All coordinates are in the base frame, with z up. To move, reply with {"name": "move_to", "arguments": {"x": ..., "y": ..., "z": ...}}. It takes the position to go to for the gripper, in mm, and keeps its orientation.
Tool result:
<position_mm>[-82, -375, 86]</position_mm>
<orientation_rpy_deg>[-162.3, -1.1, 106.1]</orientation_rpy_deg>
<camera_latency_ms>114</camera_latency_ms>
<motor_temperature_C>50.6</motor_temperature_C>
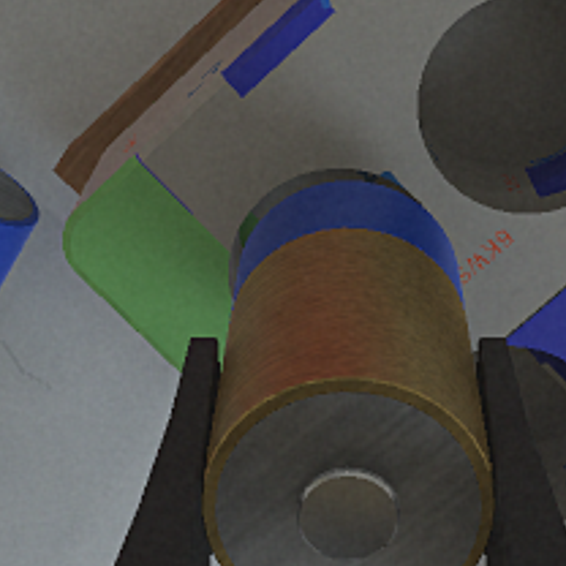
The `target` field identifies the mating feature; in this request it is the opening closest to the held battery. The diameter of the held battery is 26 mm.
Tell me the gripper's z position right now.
86
